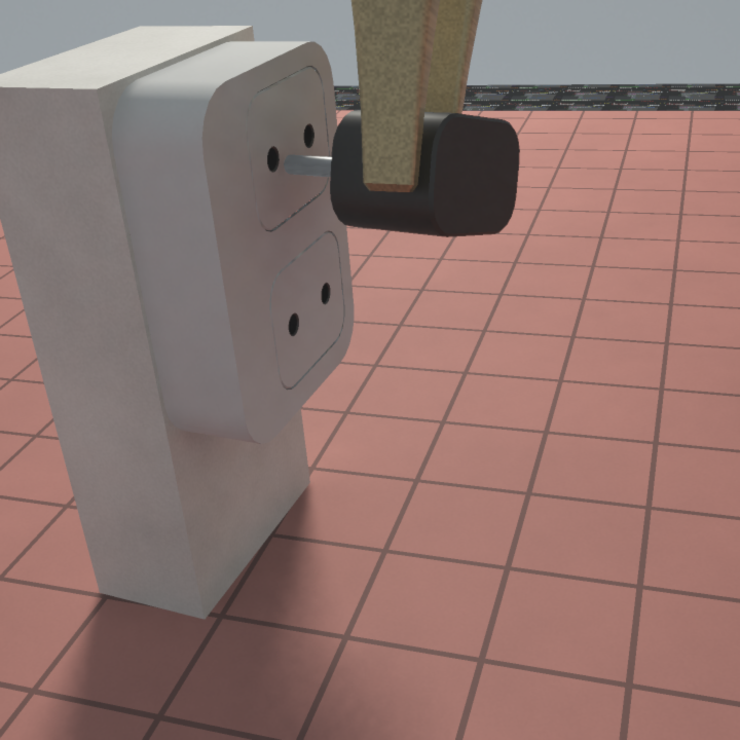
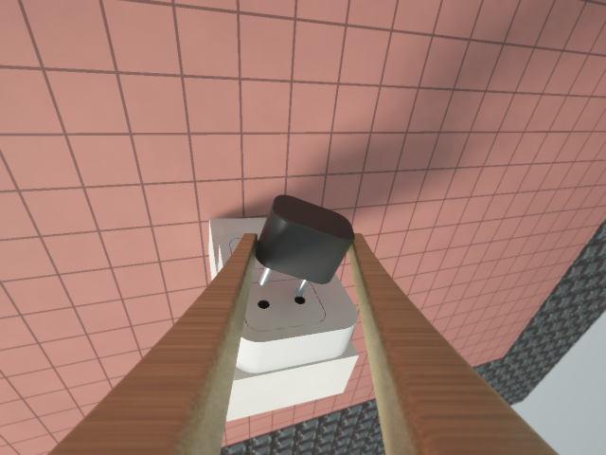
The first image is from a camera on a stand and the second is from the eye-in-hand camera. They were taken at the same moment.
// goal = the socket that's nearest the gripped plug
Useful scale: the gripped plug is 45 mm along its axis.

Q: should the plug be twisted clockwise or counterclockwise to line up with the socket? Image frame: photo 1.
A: counterclockwise
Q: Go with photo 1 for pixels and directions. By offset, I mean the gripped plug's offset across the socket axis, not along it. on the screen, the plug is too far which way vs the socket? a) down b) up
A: a
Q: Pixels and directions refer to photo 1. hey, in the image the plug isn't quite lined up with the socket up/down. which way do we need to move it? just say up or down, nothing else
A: up
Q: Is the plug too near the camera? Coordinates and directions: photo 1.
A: No
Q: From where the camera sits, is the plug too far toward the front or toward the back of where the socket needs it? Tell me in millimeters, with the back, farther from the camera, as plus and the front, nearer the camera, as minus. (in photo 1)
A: +2 mm
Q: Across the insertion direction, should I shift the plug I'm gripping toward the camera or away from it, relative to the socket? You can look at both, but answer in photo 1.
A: I should shift it toward the camera.
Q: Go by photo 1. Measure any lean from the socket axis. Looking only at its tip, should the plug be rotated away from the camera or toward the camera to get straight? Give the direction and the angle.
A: Toward the camera, 12.0°
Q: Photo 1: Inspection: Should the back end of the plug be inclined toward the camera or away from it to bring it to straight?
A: The back end should be inclined 12.0° away from the camera.
